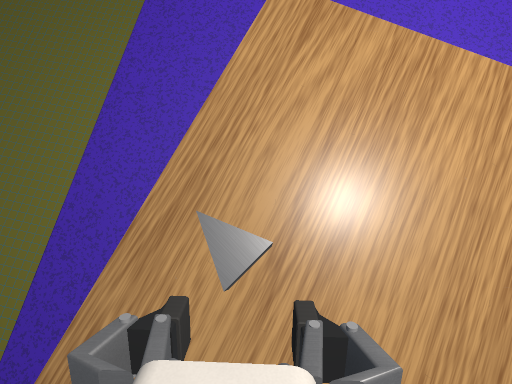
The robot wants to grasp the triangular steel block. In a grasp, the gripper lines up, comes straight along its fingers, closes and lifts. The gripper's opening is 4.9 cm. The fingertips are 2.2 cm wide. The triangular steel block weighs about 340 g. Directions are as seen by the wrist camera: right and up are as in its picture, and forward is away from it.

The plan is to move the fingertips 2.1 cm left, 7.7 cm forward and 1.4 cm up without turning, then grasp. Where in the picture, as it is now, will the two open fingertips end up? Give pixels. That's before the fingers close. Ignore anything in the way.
(183, 256) and (250, 258)

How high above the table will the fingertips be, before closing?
2.7 cm

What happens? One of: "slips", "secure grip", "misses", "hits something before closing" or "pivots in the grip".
hits something before closing
